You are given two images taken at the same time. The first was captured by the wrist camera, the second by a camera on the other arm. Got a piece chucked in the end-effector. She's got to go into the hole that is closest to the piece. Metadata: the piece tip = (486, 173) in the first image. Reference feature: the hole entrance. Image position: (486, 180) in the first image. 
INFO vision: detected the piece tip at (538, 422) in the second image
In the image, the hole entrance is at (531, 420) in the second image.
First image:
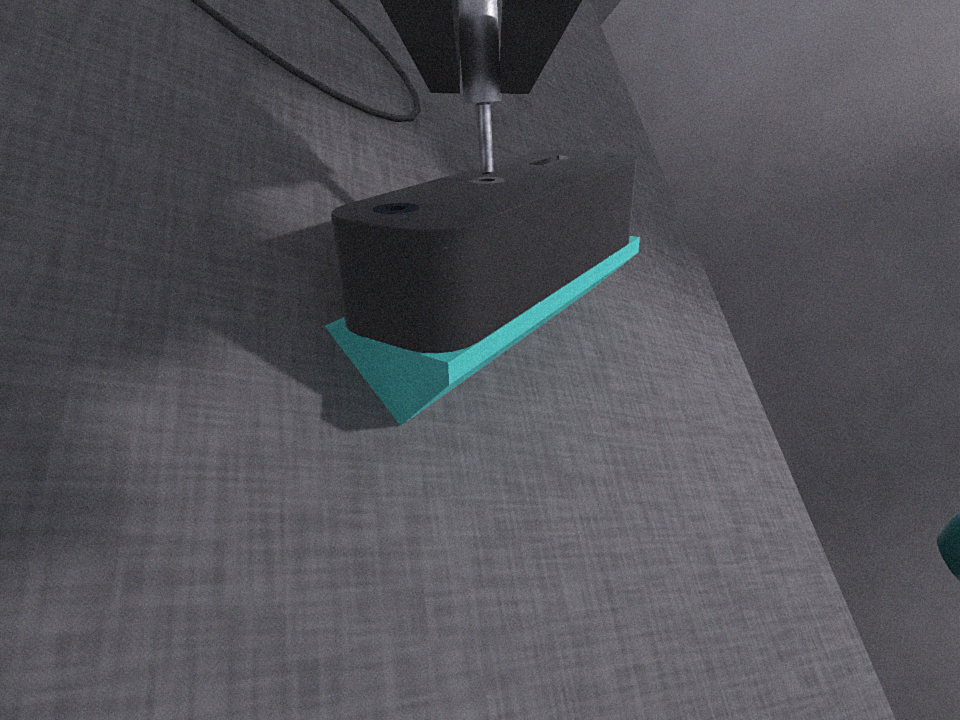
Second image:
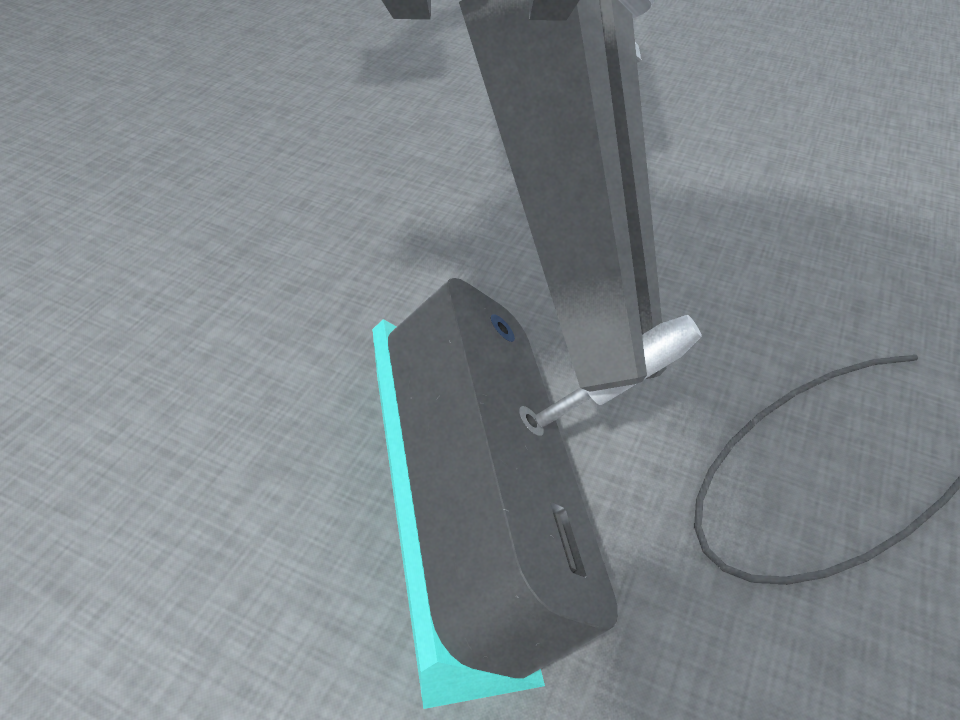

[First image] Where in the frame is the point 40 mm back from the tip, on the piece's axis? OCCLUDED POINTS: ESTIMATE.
(477, 5)
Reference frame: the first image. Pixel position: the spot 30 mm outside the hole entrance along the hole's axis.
(485, 56)
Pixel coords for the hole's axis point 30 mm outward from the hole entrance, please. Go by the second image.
(615, 357)
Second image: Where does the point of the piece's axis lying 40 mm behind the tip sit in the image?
(662, 345)
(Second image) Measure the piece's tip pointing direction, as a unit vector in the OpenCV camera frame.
[-0.76, 0.52, 0.39]
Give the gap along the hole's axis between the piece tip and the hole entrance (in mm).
1 mm
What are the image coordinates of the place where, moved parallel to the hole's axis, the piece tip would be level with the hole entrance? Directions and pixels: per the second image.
(534, 425)
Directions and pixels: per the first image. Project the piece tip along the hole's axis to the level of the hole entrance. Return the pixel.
(486, 179)
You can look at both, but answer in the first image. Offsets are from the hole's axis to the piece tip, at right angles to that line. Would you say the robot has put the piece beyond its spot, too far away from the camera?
Yes
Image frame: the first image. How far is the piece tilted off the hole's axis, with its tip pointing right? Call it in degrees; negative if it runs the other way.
3
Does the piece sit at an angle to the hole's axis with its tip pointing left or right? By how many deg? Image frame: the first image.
right, 3 degrees
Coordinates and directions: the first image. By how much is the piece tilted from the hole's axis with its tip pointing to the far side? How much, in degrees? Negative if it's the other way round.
-4
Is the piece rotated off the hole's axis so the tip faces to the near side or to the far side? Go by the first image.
near side
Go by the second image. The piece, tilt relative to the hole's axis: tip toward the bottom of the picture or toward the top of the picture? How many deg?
up, 5 degrees
